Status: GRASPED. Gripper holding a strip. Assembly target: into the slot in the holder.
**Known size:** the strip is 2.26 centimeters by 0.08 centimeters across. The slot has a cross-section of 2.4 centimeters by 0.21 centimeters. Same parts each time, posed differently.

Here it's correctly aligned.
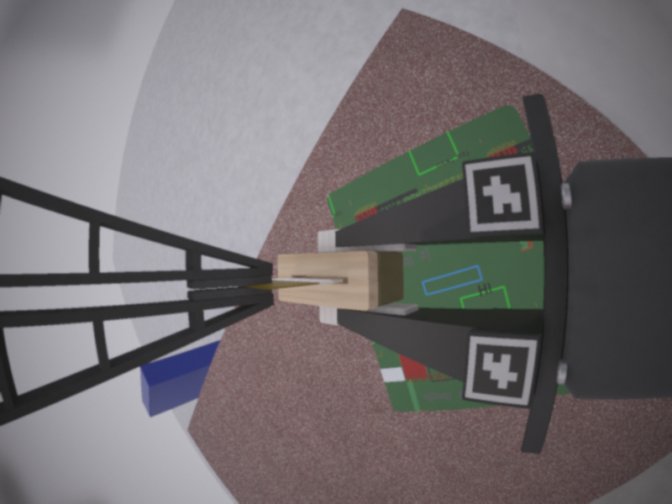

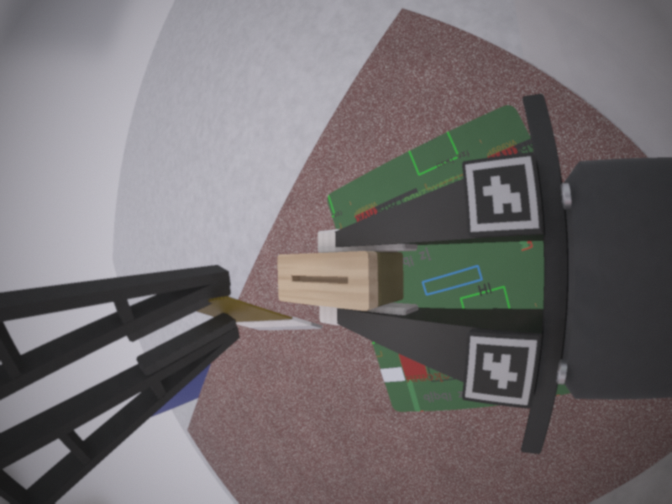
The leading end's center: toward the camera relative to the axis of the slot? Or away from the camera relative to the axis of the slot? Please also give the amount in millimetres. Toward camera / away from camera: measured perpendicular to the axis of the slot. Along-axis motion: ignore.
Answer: Toward, 4.4 mm
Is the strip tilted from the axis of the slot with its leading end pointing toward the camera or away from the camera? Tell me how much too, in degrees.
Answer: Away, 5.1 degrees
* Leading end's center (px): [287, 328]
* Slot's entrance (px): [317, 279]
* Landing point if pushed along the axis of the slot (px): [334, 316]
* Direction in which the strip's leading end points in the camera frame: [0.57, 0.36, 0.74]
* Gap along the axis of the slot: 19.0 mm

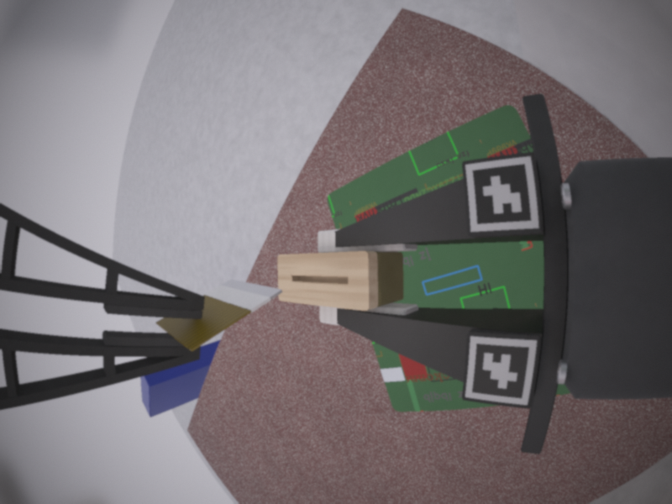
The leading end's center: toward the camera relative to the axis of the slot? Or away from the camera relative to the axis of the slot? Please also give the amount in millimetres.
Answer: Away, 2.1 mm
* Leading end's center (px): [254, 285]
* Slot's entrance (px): [317, 279]
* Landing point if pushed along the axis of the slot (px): [312, 279]
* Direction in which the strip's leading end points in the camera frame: [0.56, -0.38, 0.74]
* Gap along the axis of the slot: 22.8 mm

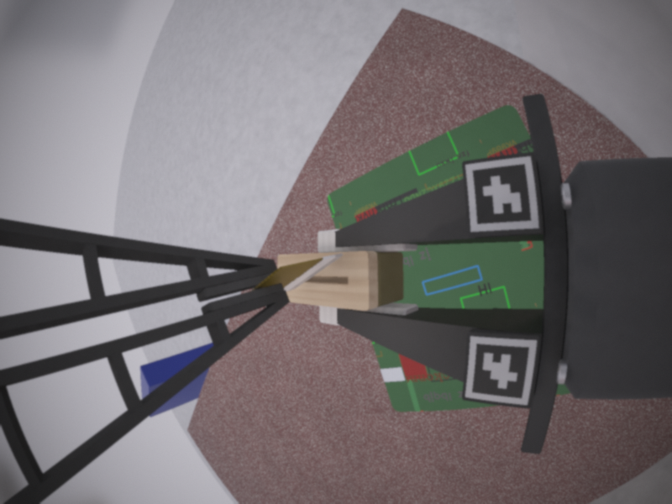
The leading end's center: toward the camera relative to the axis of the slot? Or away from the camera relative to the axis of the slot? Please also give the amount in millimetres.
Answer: Toward, 1.3 mm
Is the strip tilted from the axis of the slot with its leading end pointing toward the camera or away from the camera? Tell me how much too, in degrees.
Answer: Away, 6.0 degrees
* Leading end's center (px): [316, 272]
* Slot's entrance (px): [317, 279]
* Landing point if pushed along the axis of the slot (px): [319, 272]
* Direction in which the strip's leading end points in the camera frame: [0.52, -0.11, 0.85]
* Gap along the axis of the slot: 1.3 mm

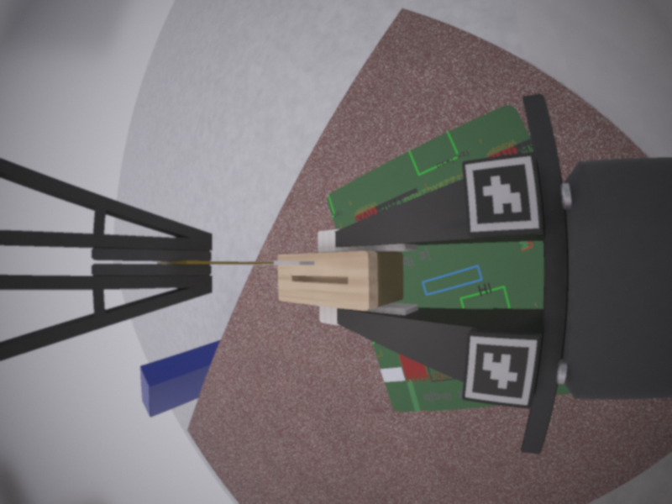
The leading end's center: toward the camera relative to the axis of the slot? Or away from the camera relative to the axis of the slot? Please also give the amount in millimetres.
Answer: Toward, 11.3 mm
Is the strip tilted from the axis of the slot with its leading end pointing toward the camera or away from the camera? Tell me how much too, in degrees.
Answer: Toward, 4.0 degrees
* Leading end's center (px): [281, 263]
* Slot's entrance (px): [317, 279]
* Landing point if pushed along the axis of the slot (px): [344, 261]
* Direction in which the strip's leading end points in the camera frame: [0.67, 0.02, 0.74]
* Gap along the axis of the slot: 24.0 mm
